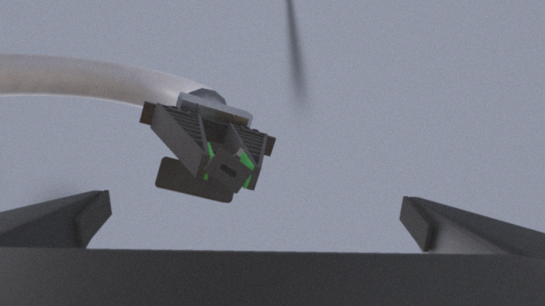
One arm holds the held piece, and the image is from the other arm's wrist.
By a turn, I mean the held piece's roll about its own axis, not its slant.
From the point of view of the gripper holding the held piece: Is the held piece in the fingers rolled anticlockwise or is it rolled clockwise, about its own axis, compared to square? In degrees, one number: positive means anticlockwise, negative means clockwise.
22.1
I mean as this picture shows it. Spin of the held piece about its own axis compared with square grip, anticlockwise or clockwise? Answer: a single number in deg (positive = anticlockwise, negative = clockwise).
-22.1
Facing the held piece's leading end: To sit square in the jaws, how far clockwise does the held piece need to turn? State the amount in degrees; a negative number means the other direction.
-22.1
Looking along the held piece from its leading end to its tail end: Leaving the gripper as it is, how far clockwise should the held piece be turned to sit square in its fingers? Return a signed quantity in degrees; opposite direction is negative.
-22.1
